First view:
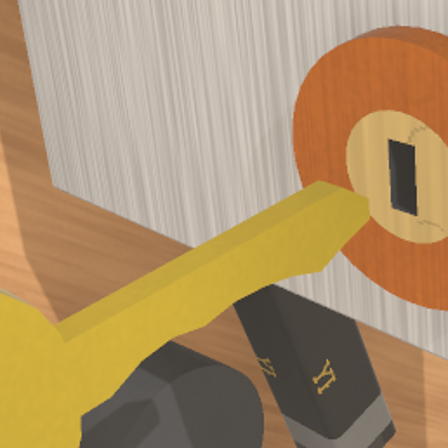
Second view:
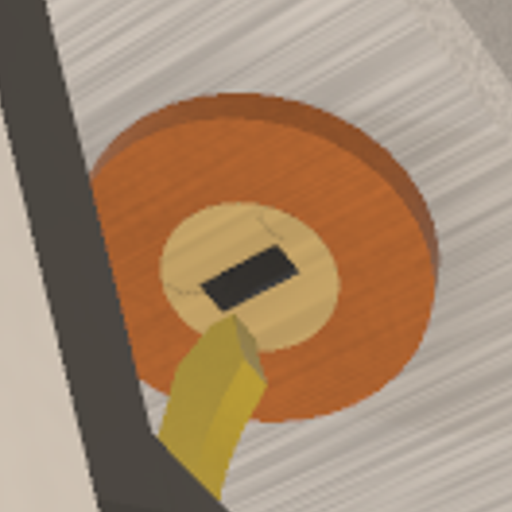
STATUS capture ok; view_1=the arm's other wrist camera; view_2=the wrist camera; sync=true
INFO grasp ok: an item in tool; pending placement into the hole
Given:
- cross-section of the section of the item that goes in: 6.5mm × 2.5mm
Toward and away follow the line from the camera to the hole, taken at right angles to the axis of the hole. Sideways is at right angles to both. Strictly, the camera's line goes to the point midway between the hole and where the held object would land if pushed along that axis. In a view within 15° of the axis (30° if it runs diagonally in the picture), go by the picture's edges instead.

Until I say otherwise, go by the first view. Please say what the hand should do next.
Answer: It's lined up and straight, so slide it straight in.
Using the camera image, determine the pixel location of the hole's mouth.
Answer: (402, 177)
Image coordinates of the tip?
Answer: (357, 204)
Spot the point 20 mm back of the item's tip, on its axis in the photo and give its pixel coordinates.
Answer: (182, 304)
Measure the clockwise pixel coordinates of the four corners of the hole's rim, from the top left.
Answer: (387, 138), (415, 145), (418, 216), (391, 207)
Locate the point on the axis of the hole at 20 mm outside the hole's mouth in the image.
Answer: (237, 271)
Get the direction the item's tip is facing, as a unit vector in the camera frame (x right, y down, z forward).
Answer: [0.81, -0.38, 0.44]
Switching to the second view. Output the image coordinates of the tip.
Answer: (233, 332)
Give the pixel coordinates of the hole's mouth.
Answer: (249, 278)
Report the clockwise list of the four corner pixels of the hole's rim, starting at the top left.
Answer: (198, 284), (276, 242), (301, 272), (223, 313)
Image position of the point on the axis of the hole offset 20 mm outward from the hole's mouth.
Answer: (198, 469)
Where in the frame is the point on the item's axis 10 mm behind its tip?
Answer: (208, 428)
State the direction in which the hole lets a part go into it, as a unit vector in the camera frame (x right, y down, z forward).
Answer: [0.18, -0.76, 0.63]
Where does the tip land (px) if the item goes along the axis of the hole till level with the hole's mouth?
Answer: (248, 277)
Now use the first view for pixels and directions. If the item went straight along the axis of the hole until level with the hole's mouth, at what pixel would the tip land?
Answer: (404, 177)
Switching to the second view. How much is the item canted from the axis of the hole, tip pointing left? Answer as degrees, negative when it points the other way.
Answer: 0
